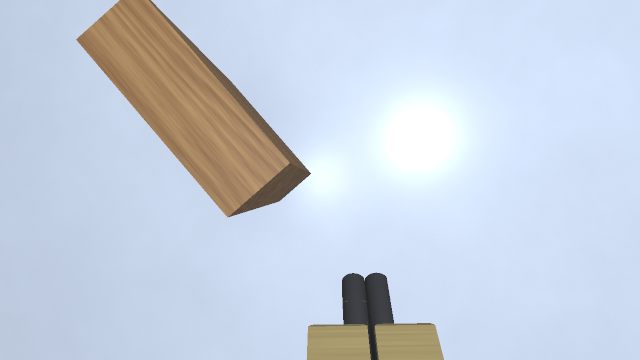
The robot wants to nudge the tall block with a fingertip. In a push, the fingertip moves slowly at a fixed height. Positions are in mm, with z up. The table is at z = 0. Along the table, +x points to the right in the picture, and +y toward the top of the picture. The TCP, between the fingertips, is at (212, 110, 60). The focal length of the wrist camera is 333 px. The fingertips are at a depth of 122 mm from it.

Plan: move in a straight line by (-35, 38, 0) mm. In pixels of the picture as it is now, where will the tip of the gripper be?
(270, 182)

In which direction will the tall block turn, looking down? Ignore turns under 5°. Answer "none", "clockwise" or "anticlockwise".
none
